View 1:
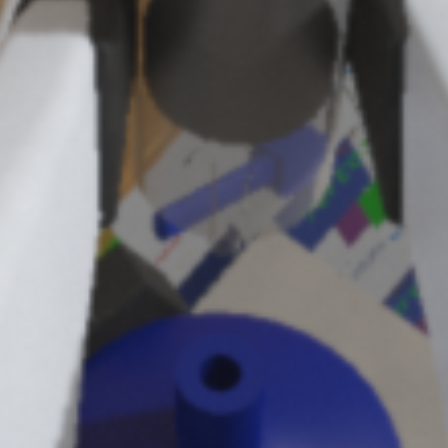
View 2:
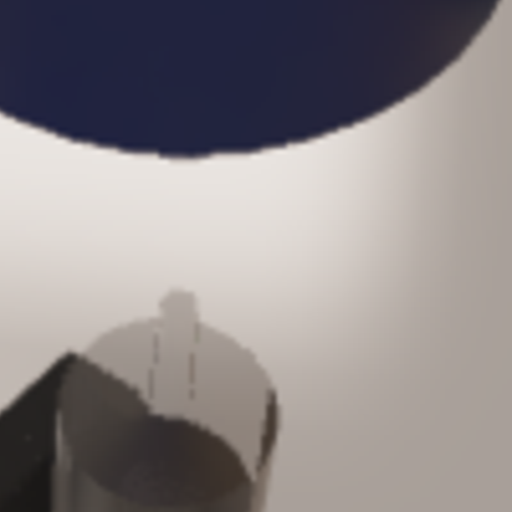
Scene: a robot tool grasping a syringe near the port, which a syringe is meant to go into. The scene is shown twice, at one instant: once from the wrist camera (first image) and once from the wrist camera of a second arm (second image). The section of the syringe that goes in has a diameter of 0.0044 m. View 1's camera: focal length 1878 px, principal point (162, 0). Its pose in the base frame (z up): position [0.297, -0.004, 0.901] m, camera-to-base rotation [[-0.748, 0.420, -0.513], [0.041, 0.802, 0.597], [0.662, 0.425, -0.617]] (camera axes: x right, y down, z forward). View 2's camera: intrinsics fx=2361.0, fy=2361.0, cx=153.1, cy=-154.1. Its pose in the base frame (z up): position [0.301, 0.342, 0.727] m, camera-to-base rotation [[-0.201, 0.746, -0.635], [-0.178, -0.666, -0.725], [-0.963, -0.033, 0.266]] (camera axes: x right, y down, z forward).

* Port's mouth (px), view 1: (220, 373)
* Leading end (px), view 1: (225, 243)
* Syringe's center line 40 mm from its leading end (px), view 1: (240, 30)
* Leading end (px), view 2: (180, 304)
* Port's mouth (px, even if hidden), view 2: (184, 108)
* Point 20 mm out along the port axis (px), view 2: (182, 249)
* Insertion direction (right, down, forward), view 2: [0.00, -0.72, -0.69]
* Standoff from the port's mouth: 28.8 mm
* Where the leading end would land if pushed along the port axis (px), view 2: (182, 107)
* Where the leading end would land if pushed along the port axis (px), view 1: (222, 373)

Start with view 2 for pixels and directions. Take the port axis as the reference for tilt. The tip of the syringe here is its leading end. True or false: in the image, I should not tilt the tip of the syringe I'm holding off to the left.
False

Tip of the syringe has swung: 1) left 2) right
2

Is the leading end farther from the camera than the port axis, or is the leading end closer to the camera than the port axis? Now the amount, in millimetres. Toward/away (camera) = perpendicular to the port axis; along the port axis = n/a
Farther, 0.2 mm

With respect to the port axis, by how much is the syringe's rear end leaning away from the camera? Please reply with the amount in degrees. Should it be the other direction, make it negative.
0
